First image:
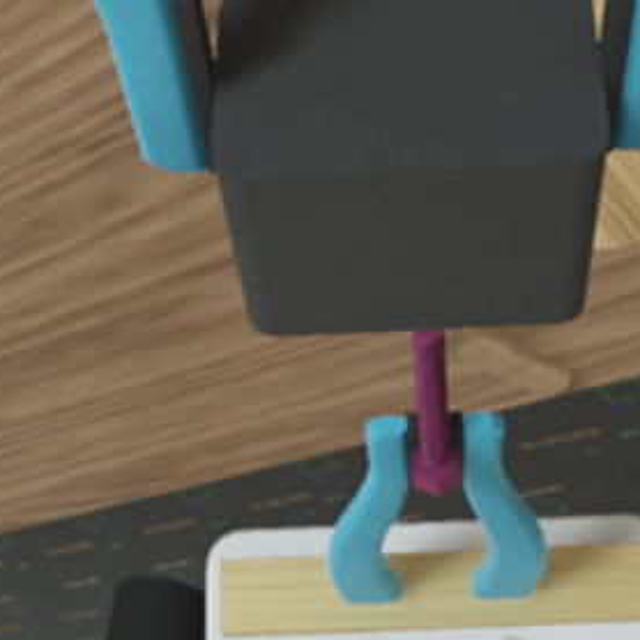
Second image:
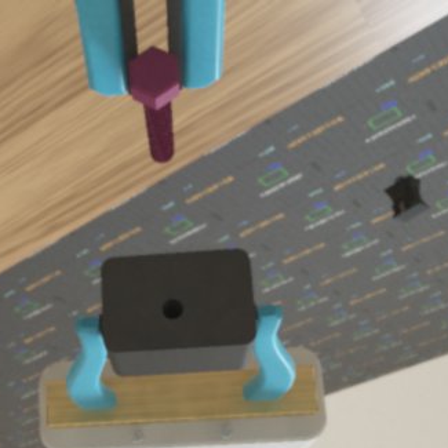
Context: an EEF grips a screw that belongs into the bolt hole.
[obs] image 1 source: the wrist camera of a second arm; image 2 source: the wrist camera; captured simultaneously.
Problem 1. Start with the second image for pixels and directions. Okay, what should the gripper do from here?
Tilt the screw's tail end 8.9° away from the camera, pivoting on its tip. Move the screw 1 mm right and 20 mm towards the camera. Then slide it straight in.
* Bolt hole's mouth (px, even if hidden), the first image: (425, 257)
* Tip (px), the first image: (427, 329)
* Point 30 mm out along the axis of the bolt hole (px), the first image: (429, 409)
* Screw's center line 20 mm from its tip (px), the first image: (433, 422)
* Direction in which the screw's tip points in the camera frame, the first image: [-0.07, -0.55, -0.83]
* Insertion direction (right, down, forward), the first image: [-0.04, -0.42, -0.91]
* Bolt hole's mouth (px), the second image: (172, 309)
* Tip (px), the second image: (162, 152)
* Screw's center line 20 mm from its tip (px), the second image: (157, 108)
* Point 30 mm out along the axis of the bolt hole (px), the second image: (170, 260)
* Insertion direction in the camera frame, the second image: [0.09, 0.25, 0.96]
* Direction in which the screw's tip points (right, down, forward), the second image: [0.11, 0.10, 0.99]
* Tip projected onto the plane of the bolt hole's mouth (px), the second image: (166, 234)
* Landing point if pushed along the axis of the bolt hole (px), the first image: (422, 124)
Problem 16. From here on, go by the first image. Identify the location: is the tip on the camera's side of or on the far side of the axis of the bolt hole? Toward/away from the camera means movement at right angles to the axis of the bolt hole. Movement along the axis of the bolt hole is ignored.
Far side
